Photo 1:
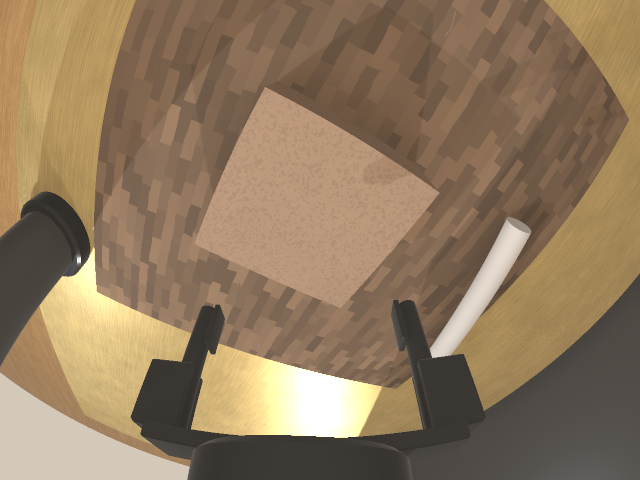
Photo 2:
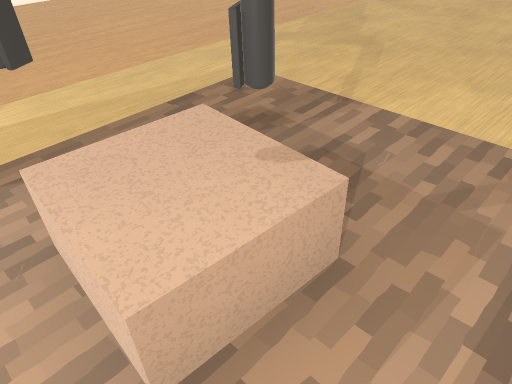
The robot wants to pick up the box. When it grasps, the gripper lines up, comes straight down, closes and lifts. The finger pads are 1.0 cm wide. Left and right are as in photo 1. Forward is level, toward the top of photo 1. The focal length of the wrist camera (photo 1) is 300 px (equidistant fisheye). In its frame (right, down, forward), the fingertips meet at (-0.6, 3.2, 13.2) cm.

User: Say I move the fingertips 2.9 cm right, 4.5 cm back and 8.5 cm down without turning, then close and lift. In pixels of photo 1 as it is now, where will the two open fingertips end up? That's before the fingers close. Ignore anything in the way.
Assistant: (297, 271) and (398, 266)

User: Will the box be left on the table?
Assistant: Yes

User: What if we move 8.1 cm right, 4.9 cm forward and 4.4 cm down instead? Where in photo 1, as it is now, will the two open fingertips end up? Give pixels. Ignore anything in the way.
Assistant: (392, 174) and (520, 177)

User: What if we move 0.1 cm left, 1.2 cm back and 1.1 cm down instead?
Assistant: (231, 311) and (383, 307)

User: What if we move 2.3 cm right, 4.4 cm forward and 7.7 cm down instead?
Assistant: (280, 162) and (410, 159)

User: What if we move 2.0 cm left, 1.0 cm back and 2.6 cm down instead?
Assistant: (204, 287) and (343, 285)

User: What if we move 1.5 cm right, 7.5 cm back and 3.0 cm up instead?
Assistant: (268, 431) and (401, 426)

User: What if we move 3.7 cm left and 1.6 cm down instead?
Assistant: (166, 285) and (310, 284)

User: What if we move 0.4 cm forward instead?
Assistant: (221, 306) and (393, 301)

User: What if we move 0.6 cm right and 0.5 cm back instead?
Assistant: (237, 319) and (402, 314)
